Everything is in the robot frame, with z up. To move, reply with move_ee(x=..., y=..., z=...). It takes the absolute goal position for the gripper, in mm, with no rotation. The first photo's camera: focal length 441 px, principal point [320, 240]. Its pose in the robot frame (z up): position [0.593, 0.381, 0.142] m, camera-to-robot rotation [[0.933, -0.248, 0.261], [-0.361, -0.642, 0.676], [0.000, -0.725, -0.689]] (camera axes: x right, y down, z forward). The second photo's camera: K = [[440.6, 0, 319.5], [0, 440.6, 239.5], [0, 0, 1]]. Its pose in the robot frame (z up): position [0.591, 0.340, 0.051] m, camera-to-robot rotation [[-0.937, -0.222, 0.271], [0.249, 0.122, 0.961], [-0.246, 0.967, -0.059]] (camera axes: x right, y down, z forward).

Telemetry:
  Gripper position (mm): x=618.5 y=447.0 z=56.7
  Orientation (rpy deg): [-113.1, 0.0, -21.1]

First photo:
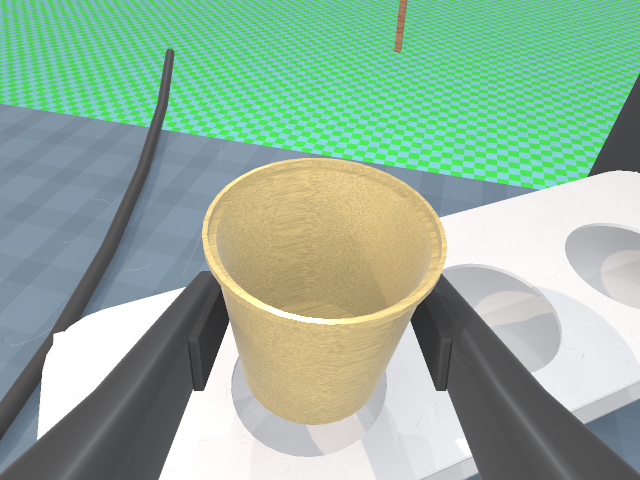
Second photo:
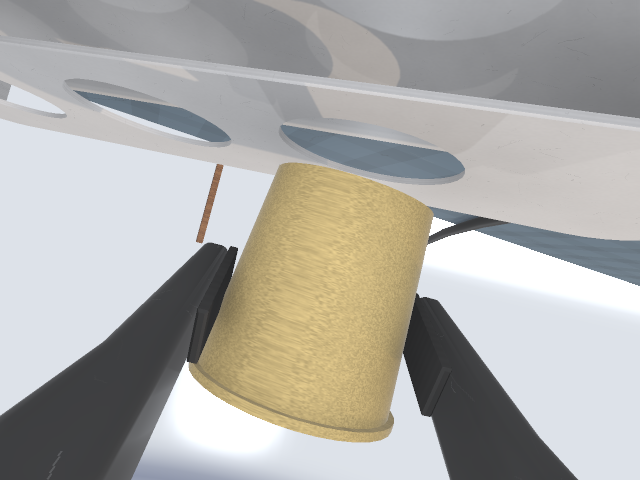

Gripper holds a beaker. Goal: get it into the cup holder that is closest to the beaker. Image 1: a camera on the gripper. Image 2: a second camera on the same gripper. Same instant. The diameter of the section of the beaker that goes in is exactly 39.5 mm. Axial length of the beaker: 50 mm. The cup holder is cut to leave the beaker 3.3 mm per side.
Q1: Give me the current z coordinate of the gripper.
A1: 56.7

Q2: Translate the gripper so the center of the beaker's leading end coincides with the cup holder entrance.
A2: move_ee(x=617.1, y=446.7, z=46.9)
